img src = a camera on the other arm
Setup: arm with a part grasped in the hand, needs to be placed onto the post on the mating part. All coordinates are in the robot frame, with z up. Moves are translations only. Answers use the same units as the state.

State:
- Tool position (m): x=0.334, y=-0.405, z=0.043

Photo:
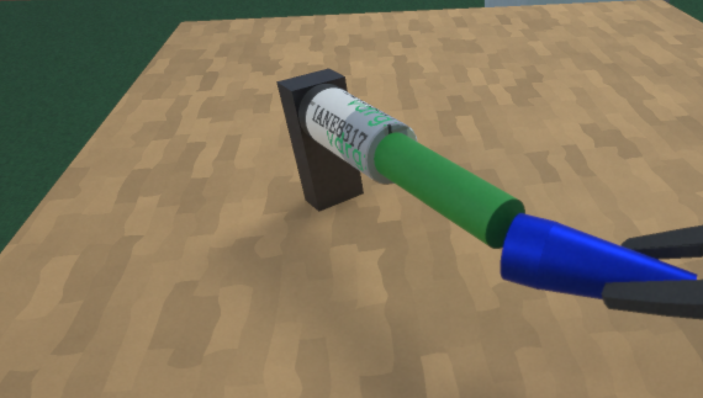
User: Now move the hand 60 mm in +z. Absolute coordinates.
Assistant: x=0.334, y=-0.405, z=0.103
